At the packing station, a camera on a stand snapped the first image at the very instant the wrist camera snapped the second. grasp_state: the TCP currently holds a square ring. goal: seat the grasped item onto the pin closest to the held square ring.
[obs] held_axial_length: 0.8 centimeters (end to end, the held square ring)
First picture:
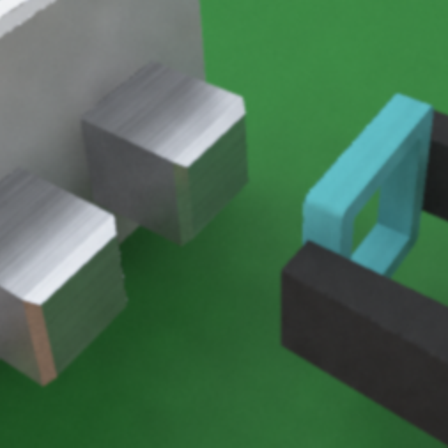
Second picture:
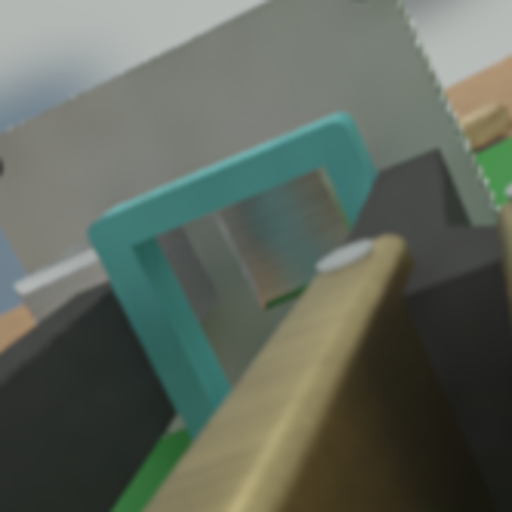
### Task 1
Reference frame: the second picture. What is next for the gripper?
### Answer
Tilt the square ring's back end 2° left, pivoting on its leading end. Turn it 2° counterclockwise, as seen from its back end. Move the square ring 5.2 mm left and 1.9 mm down in the image. Then slide it straight on.
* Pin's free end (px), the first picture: (219, 175)
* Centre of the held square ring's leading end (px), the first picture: (349, 213)
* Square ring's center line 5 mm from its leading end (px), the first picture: (371, 223)
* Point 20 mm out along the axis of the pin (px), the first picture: (299, 211)
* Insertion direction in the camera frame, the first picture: [-0.81, -0.31, 0.50]
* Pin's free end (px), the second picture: (288, 233)
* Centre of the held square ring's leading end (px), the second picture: (281, 279)
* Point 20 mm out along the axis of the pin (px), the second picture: (261, 271)
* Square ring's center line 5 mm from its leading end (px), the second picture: (275, 292)
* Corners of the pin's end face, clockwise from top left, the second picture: (214, 206), (313, 161), (362, 260), (265, 302)
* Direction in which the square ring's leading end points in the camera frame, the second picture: [0.04, -0.20, 0.98]
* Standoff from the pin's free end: 28.4 mm
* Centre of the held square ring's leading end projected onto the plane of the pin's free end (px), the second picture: (317, 223)
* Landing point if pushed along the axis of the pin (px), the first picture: (235, 162)
